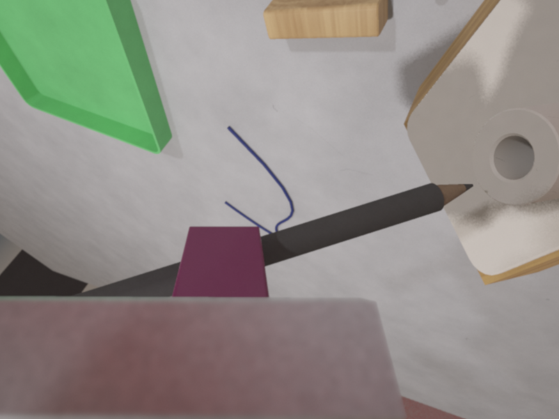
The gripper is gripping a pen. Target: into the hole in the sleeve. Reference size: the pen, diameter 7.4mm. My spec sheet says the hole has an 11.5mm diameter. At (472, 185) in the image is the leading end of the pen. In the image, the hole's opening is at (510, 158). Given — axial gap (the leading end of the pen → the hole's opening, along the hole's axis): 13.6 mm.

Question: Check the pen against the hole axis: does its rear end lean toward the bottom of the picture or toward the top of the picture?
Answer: down

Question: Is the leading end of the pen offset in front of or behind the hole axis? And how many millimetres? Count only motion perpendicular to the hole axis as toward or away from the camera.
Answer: in front, 1 mm

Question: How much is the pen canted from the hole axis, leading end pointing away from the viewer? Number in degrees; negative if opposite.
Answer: -9

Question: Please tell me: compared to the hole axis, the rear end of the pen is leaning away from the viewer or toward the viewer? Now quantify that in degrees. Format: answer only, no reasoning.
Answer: away, 9°

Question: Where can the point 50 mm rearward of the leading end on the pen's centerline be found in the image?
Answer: (285, 244)

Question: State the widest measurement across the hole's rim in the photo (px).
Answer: 44 px

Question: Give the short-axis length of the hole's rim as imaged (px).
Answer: 40 px

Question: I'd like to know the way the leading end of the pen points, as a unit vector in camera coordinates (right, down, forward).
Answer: [0.95, -0.30, 0.05]

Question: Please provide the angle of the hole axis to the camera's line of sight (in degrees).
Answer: 42°

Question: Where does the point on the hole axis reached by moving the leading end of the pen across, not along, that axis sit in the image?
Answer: (467, 165)

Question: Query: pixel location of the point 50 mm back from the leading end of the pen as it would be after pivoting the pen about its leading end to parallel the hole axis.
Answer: (287, 218)
